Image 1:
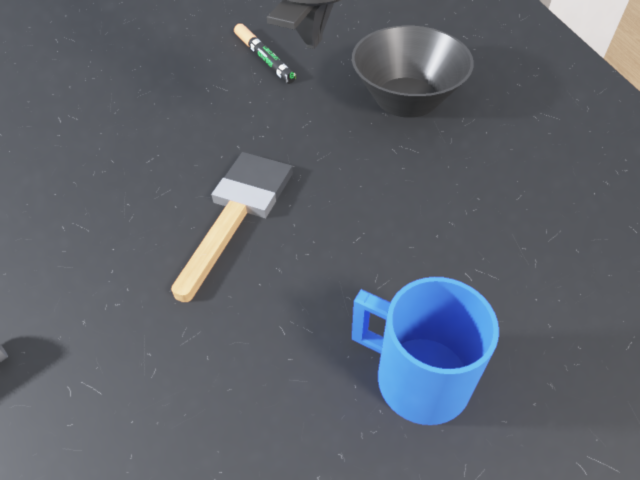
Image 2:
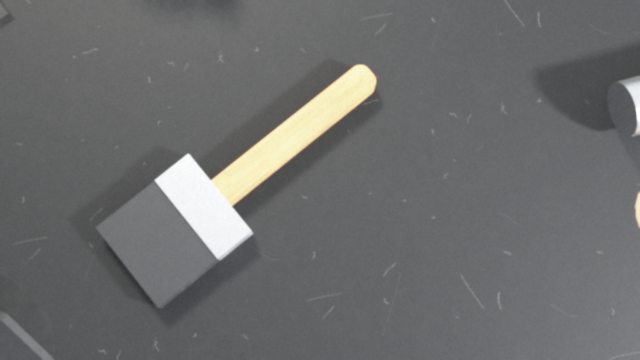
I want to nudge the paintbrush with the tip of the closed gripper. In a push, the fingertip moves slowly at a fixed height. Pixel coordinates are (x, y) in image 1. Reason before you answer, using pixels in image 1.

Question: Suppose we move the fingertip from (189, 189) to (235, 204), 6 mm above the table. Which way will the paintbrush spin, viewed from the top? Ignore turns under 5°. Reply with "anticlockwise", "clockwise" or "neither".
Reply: Center of mass: (238, 205)
Looking along the push, its line passes 1 mm left of the center of mass.
That leaves almost no lever to turn it.
Answer: neither
